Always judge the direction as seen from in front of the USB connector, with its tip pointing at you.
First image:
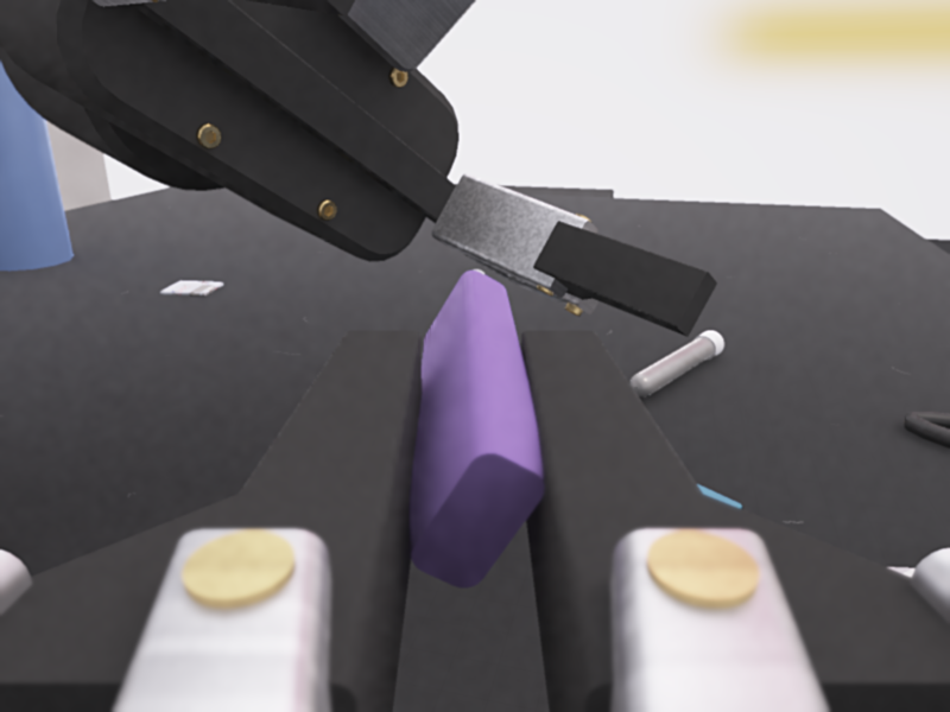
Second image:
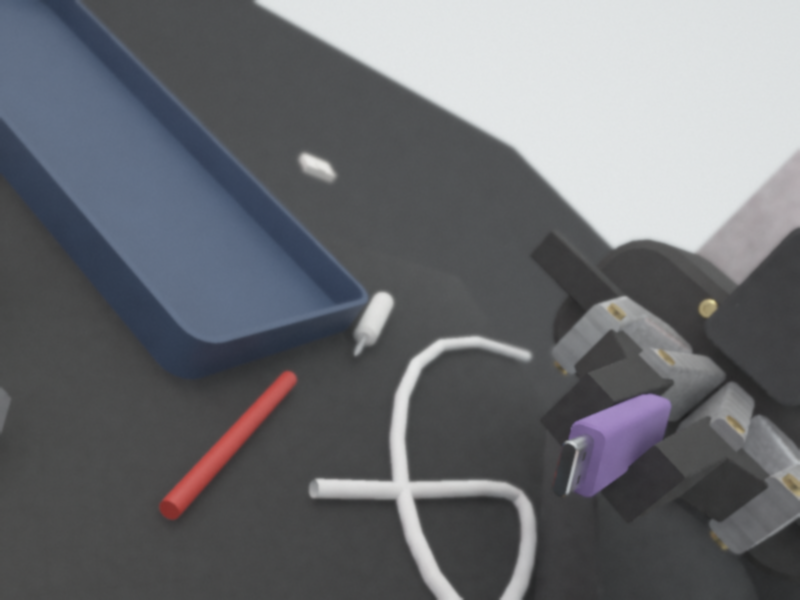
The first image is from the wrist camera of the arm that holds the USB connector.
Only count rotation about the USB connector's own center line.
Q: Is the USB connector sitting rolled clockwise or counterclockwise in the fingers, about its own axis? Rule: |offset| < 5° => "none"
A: Counterclockwise
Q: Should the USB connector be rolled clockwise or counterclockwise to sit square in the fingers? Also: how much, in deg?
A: Clockwise, 31°
